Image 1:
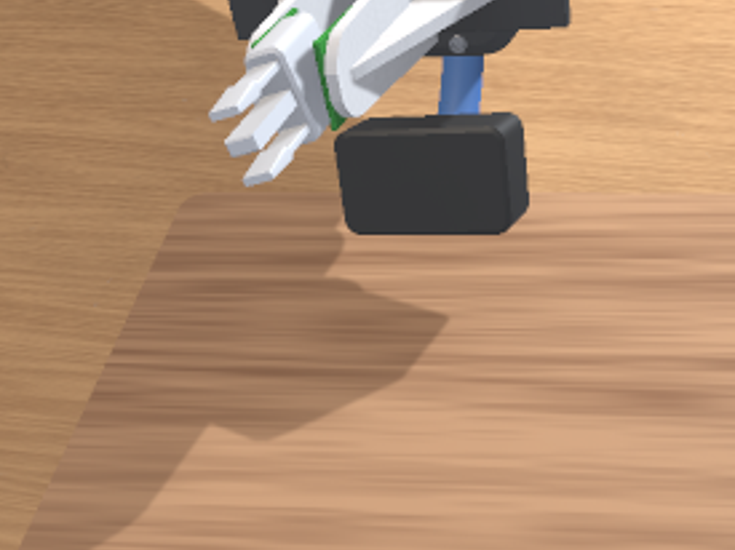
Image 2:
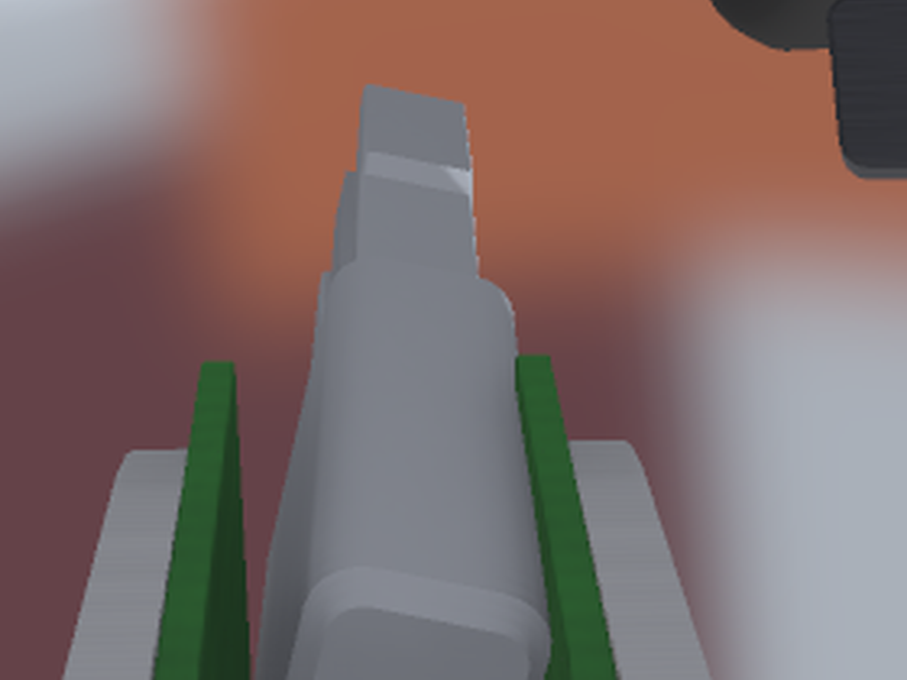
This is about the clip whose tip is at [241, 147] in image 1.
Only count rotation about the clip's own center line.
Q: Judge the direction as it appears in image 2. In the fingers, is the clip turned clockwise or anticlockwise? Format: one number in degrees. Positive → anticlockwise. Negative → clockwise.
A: -13
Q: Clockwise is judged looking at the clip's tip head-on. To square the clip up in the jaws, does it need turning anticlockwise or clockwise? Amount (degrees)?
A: clockwise, 13 degrees
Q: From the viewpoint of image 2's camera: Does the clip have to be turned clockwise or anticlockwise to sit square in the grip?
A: anticlockwise
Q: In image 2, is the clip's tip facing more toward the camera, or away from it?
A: away
